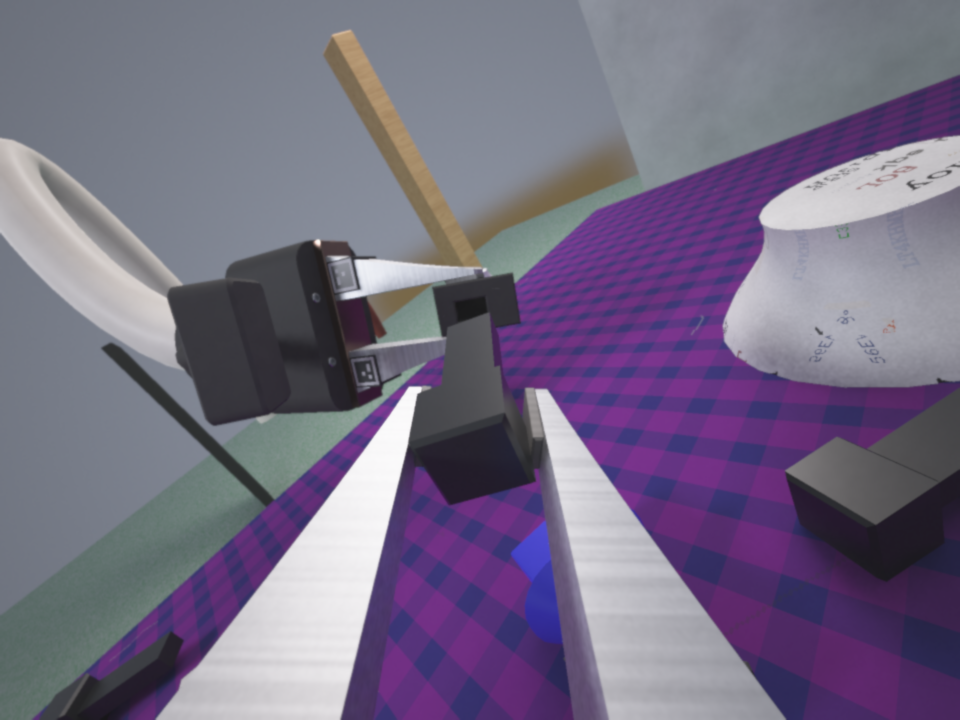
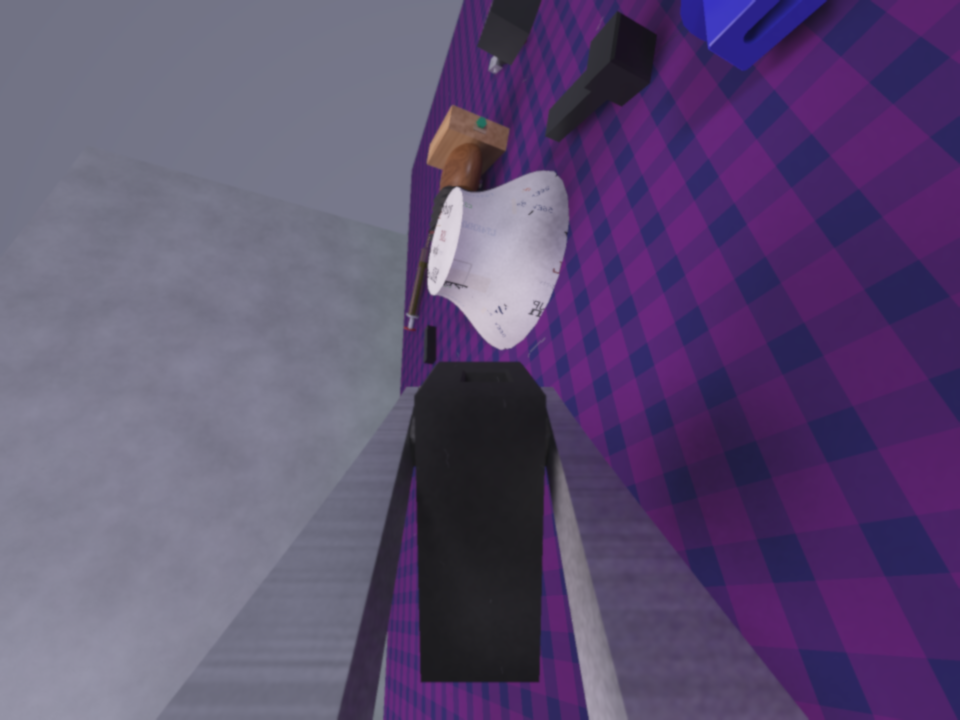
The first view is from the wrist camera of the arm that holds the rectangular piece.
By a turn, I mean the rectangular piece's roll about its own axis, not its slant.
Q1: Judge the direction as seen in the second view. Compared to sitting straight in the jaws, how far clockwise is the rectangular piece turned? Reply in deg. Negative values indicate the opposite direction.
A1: +22
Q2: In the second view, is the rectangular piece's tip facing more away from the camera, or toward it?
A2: toward
